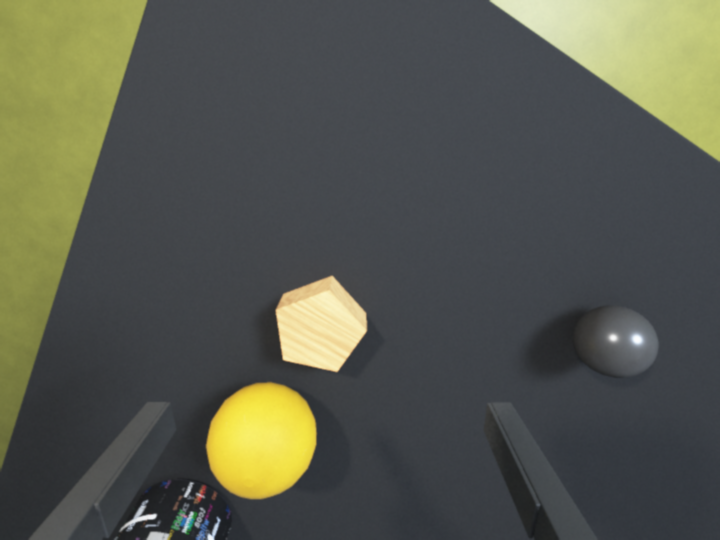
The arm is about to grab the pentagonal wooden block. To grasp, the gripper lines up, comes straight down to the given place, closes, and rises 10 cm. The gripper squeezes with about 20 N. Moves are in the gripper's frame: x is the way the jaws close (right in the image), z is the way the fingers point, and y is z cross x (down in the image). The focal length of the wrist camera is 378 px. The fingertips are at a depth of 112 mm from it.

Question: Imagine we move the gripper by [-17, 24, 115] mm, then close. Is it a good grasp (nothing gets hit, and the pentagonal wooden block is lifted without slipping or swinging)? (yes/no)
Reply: yes

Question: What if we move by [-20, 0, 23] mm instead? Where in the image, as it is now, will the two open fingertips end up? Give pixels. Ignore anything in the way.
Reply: [147, 369] and [407, 370]

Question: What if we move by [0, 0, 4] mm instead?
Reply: [180, 407] and [480, 407]
